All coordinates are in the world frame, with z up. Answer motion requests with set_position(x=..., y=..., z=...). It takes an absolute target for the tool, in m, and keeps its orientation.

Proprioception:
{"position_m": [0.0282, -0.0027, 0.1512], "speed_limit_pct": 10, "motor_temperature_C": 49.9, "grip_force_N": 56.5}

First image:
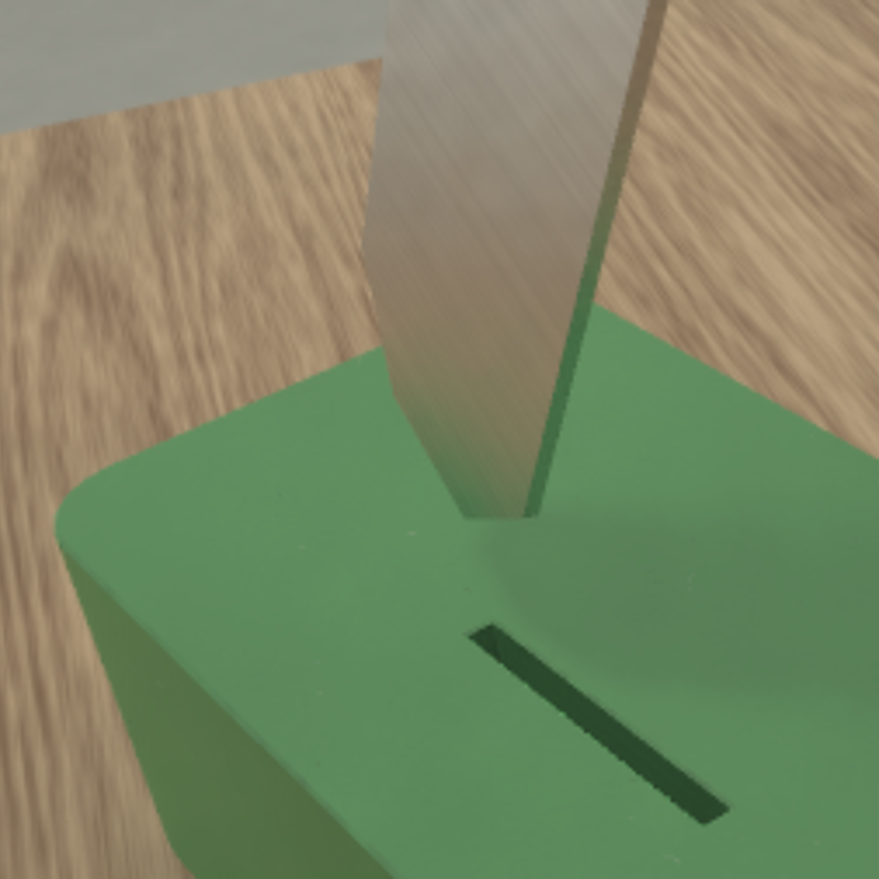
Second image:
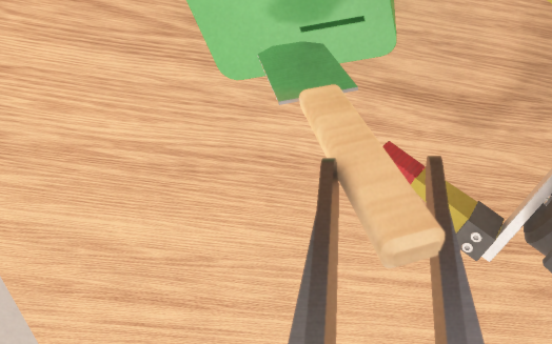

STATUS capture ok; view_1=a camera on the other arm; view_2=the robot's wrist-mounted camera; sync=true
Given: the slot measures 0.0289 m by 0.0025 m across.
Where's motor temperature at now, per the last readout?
49.9 C
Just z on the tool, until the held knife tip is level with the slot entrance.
set_position(x=0.0282, y=-0.0027, z=0.1380)
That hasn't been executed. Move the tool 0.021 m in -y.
set_position(x=0.0282, y=-0.0237, z=0.1512)
